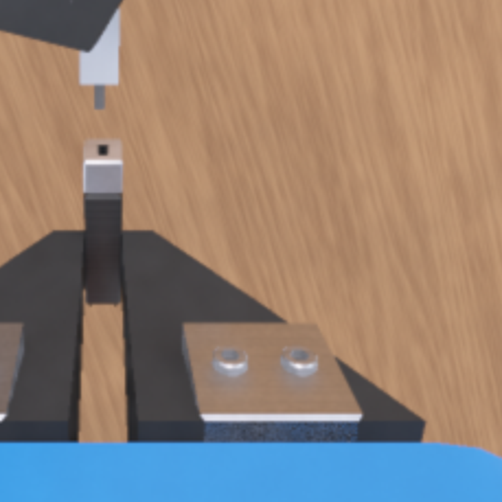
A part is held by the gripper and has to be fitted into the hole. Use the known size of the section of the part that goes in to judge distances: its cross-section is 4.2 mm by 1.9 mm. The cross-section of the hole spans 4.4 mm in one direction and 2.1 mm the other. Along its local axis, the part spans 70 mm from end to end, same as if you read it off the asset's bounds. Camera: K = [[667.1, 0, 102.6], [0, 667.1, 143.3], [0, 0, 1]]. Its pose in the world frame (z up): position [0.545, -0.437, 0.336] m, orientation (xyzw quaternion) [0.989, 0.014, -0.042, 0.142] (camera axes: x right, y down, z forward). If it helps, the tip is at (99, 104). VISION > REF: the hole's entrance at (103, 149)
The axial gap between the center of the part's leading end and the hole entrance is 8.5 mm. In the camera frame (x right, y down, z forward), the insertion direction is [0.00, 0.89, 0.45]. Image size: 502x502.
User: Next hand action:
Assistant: Move the part 1 mm right and 1 mm towards the camera. Then guide it straight in.

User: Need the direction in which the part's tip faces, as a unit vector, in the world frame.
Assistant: [0.00, -0.98, -0.17]

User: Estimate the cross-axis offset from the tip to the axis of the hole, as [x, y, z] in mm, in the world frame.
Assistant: [0.8, -0.2, 1.3]

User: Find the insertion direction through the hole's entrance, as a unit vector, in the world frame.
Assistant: [0.00, -0.98, -0.18]

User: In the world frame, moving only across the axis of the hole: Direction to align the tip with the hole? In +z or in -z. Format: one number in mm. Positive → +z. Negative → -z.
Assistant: 1
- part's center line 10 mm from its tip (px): (99, 52)
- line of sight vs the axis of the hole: 63 degrees
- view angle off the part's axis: 67 degrees
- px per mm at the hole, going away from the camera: 2.4
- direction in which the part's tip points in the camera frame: [0.00, 0.90, 0.44]
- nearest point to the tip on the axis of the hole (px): (103, 108)
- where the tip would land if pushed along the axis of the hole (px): (99, 146)
